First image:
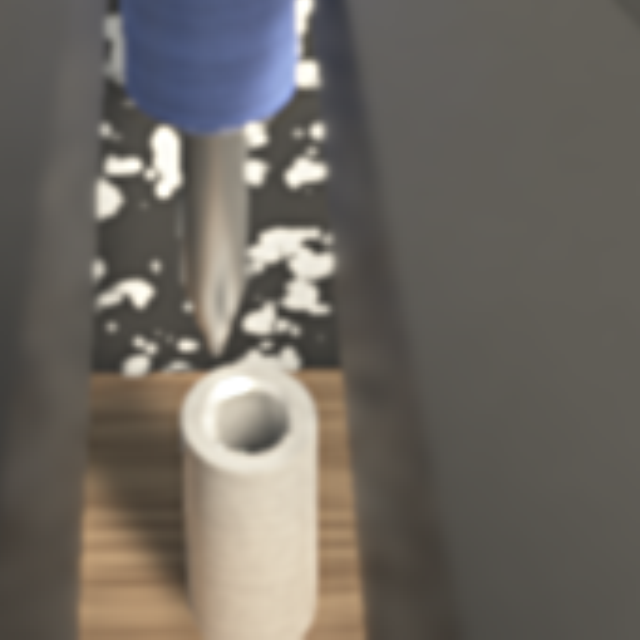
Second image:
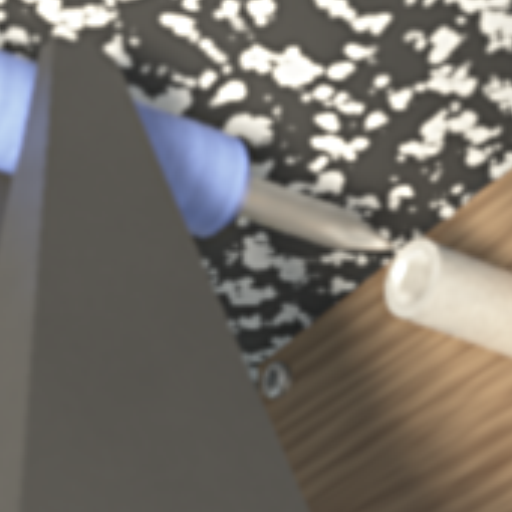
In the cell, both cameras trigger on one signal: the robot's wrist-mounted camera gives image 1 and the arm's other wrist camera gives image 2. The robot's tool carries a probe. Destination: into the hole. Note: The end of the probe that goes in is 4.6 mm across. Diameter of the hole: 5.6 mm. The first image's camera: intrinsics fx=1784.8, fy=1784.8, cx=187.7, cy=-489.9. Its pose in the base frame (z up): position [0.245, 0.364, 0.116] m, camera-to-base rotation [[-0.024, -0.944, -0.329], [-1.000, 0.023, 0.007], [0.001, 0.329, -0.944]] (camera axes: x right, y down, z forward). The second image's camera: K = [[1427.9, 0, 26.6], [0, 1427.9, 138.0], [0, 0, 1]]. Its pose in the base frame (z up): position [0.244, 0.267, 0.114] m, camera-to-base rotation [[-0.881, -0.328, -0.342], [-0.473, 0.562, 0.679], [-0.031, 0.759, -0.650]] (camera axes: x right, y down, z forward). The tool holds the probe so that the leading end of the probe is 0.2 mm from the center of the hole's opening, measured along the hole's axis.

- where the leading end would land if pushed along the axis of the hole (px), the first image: (215, 353)

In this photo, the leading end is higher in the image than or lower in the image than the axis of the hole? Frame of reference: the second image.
higher

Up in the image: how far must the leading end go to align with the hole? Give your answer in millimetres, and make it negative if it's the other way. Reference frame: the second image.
-2.4
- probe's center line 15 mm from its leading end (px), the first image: (212, 182)
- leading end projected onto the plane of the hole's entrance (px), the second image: (392, 247)
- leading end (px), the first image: (215, 352)
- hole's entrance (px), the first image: (248, 416)
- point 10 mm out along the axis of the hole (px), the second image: (339, 250)
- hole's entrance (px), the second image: (412, 277)

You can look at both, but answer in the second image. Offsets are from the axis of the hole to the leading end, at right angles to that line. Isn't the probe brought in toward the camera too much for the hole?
No

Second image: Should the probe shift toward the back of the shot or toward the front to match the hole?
Toward the front
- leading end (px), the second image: (391, 247)
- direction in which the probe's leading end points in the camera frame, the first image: [0.02, 0.93, 0.36]
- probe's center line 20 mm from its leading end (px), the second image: (247, 196)

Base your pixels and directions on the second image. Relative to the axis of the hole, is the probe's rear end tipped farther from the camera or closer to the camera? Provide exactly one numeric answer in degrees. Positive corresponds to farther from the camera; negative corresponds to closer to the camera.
-1
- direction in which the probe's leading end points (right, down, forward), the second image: [0.88, 0.30, 0.37]
